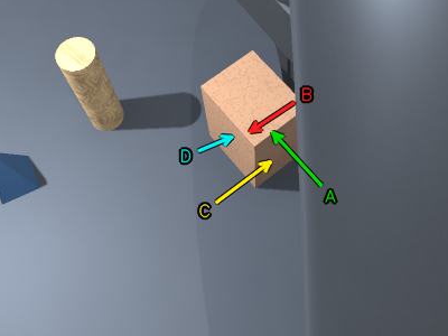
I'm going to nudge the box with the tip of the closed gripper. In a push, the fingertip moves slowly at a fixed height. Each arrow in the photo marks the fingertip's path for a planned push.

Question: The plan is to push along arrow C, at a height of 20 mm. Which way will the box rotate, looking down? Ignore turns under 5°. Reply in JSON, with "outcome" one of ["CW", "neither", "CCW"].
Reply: {"outcome": "CCW"}
